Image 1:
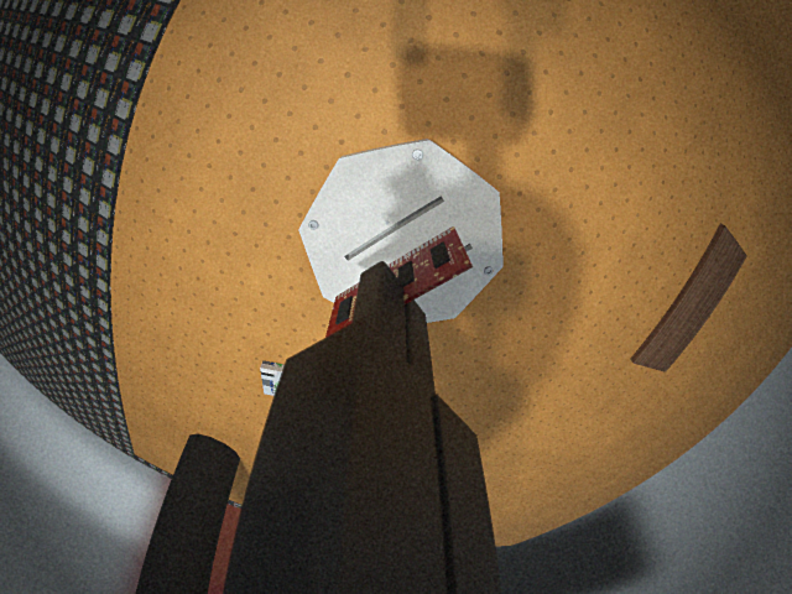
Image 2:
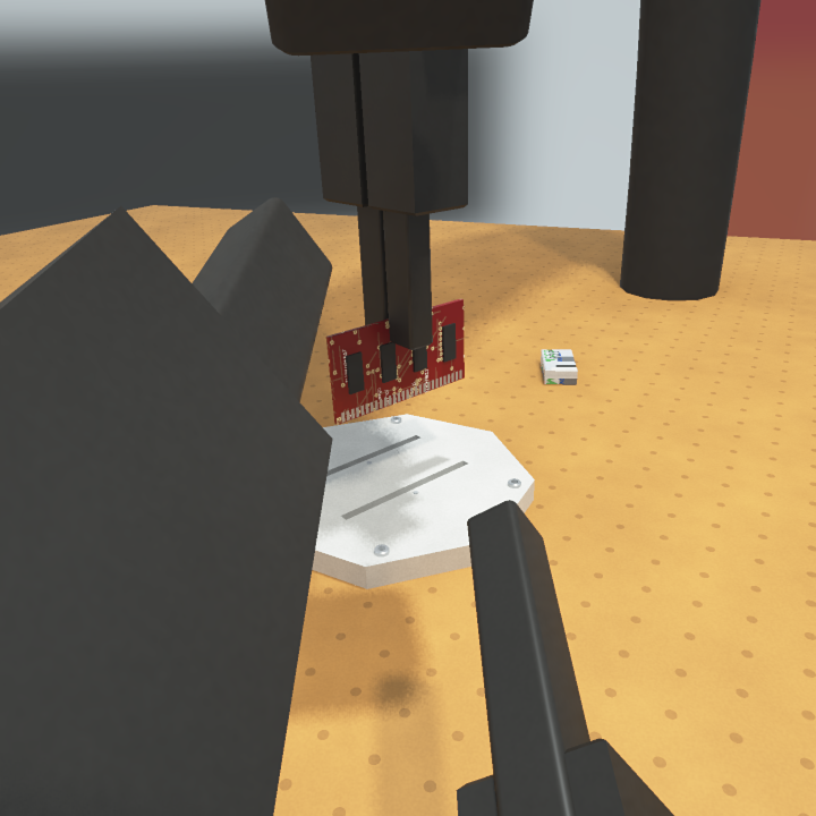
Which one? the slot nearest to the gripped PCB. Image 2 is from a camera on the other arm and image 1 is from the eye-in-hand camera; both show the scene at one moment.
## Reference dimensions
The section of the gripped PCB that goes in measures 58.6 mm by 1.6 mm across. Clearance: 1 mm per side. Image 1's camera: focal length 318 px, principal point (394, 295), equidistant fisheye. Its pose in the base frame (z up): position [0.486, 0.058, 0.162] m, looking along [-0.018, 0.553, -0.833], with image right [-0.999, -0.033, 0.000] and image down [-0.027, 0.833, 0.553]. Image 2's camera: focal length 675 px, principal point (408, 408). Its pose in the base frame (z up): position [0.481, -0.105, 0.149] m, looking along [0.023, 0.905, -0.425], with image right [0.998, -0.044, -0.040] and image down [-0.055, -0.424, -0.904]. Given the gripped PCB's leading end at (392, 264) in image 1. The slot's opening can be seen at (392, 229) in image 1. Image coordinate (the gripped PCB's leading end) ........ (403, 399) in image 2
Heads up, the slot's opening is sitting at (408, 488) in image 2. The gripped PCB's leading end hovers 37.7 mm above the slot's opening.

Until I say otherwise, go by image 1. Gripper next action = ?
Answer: It's lined up and straight, so guide it straight in.
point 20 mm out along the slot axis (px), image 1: (391, 245)
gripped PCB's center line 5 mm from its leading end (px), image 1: (392, 269)
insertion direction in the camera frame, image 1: [0.00, -0.55, 0.83]
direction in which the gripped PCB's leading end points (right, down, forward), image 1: [0.00, -0.55, 0.83]
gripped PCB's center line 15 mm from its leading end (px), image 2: (401, 361)
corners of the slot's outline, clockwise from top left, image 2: (340, 515), (463, 460), (468, 463), (345, 520)
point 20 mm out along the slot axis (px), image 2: (406, 442)
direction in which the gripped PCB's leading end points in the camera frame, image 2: [0.04, 0.90, 0.43]
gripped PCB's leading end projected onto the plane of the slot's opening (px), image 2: (407, 487)
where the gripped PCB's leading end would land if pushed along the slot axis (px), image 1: (392, 229)
